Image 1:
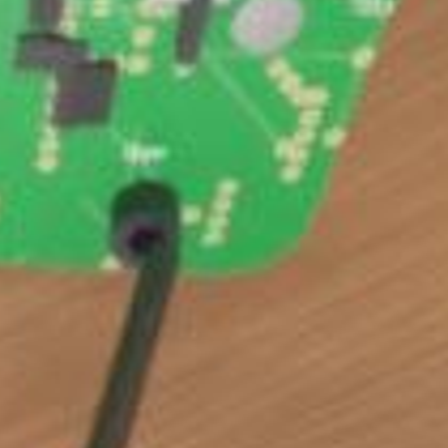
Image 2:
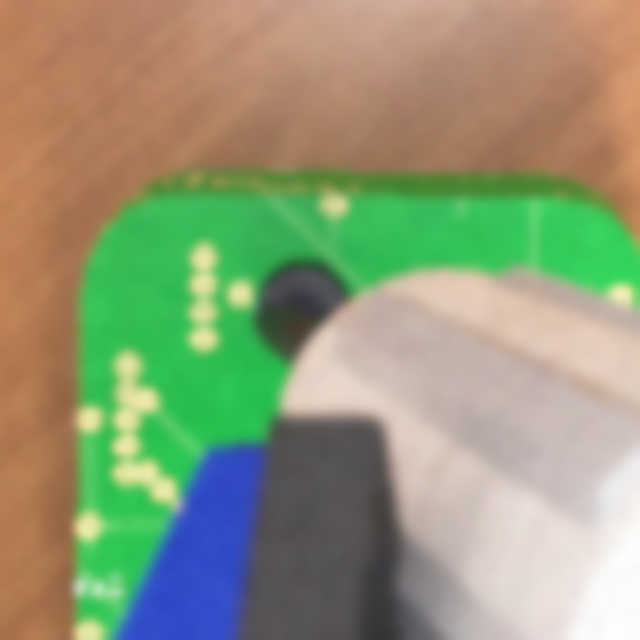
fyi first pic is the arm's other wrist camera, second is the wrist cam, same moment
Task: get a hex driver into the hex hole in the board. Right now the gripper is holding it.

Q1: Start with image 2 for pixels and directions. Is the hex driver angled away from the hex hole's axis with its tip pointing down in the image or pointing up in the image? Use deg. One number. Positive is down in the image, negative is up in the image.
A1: 4
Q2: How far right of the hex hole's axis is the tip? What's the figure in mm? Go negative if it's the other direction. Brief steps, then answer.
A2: Tip at (276, 324), hex hole at (301, 316)
Gap along the axis ≈ 2.0 mm
Pushed straight in, it lands at (277, 320)
Its miss has a component of 24.5 px left
Scale that way ≈ 11.29 px/mm
Offset = 24.5 / 11.29 = 2.2 mm
Answer: -2.2
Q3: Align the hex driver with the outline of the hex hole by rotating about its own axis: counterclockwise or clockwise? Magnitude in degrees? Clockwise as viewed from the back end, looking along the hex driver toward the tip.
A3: Unclear from this view: somewhere between 10 degrees clockwise and 21 degrees counterclockwise. I'd look again from closer, or from another side.
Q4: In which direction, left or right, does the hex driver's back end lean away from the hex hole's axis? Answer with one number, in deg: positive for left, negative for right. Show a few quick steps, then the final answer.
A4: Tip at (276, 324)
50 mm back along its center line: (400, 407)
If it were straight, that would be at (241, 468)
The difference has a component of 159.5 px right
At about 14.77 px/mm, that's 159.5 / 14.77 = 10.8 mm
Its back end leans asin(10.8 / 50) = 12° that way, so its tip points left
Answer: -12
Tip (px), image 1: (164, 251)
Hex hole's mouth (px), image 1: (145, 241)
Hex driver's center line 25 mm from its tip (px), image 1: (116, 410)
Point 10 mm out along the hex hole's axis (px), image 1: (146, 299)
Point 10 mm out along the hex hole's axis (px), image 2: (297, 338)
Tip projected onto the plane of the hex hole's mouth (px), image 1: (164, 240)
